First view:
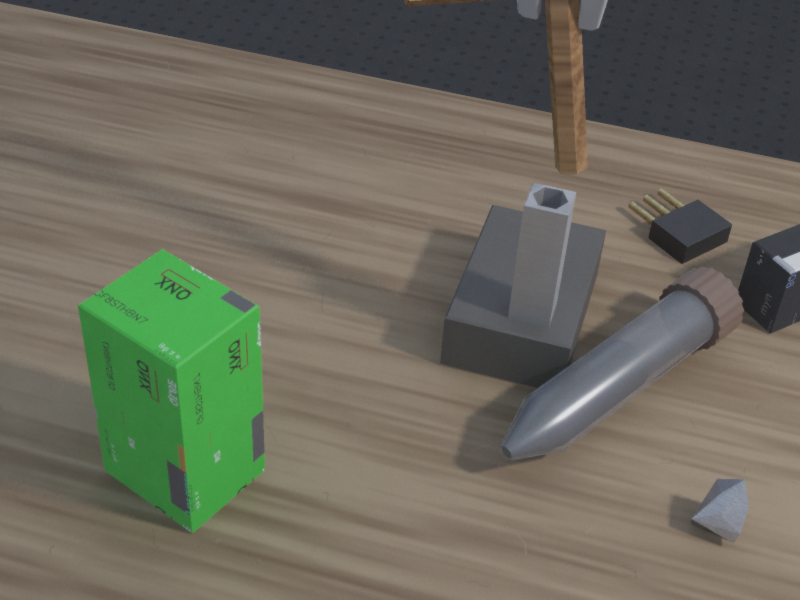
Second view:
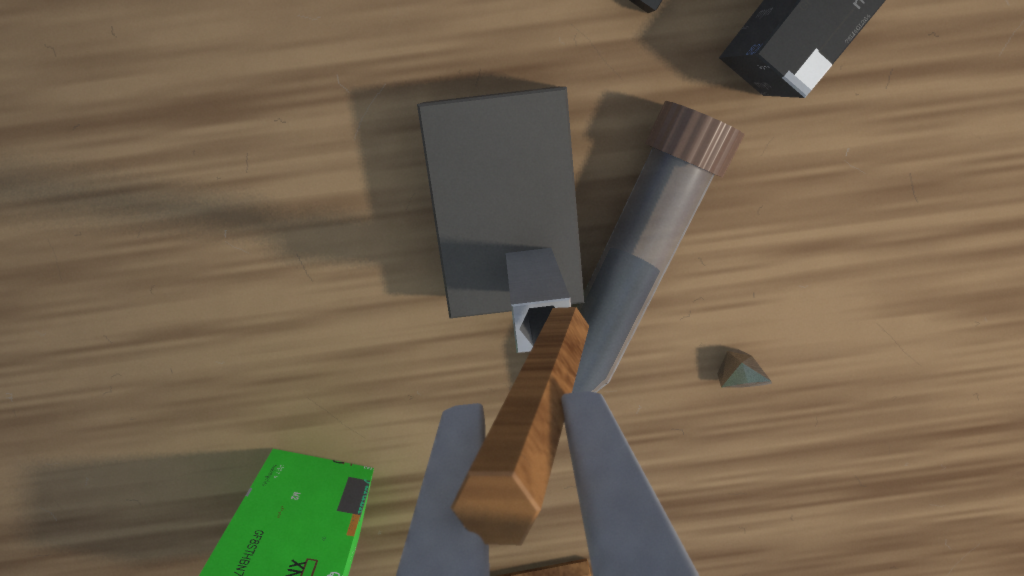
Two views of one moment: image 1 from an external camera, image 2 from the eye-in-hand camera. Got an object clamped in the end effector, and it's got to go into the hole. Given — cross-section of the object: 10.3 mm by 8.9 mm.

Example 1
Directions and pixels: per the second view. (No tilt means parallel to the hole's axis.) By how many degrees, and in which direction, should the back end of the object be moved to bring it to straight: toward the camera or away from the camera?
9°, away from the camera
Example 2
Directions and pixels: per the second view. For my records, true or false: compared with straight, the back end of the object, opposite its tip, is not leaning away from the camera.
True
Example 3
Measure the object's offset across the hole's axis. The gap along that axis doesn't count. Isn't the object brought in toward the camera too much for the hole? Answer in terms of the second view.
Yes
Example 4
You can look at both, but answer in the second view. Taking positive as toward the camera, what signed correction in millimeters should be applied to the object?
-3 mm
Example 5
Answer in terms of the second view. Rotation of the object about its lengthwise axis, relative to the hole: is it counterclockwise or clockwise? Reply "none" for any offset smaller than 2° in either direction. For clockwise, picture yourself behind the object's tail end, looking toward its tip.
none
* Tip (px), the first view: (571, 168)
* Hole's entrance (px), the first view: (550, 197)
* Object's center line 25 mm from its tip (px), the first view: (567, 93)
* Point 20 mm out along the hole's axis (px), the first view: (558, 145)
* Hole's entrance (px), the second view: (543, 326)
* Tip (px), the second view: (566, 326)
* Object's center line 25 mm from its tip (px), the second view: (551, 363)
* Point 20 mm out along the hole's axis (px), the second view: (551, 361)
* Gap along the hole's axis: 10 mm
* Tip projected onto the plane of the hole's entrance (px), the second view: (561, 310)
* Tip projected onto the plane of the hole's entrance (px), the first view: (567, 194)
